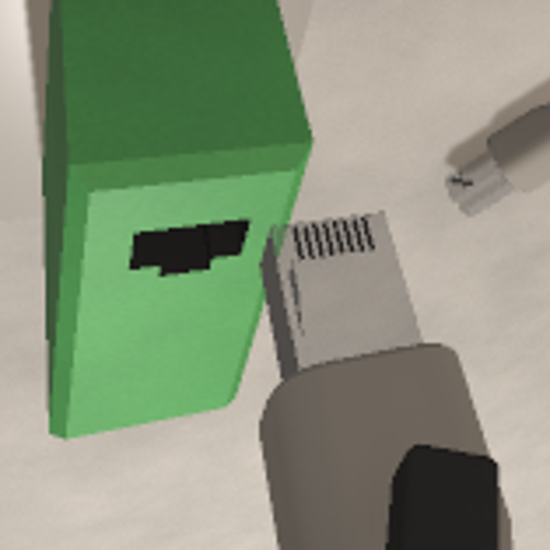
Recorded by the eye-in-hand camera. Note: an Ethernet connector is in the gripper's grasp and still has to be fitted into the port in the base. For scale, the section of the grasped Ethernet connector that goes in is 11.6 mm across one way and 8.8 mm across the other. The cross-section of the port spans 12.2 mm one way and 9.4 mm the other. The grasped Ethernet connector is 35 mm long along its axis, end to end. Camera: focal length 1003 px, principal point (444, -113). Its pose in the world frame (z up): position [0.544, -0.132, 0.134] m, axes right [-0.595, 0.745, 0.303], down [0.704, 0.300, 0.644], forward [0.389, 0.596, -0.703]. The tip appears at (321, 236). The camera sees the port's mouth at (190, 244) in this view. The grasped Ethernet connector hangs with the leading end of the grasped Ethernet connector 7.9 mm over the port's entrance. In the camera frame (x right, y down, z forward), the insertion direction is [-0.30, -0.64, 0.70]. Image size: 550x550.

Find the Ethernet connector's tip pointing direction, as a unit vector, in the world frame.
[0.00, 0.00, -1.00]
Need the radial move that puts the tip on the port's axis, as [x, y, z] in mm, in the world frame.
[14.7, -5.4, 0.0]
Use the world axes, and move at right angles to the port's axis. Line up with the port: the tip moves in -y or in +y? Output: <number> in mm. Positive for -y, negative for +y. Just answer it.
5
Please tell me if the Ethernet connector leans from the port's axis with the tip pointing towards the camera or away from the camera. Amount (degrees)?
0 degrees
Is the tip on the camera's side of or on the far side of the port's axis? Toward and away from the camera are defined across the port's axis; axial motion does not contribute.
camera's side
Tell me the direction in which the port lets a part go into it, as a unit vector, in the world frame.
[0.00, 0.00, -1.00]
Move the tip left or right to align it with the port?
left
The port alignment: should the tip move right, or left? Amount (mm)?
left, 13 mm
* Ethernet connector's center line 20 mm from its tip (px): (372, 444)
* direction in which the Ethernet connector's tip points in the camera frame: [-0.30, -0.64, 0.70]
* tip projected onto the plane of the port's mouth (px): (305, 170)
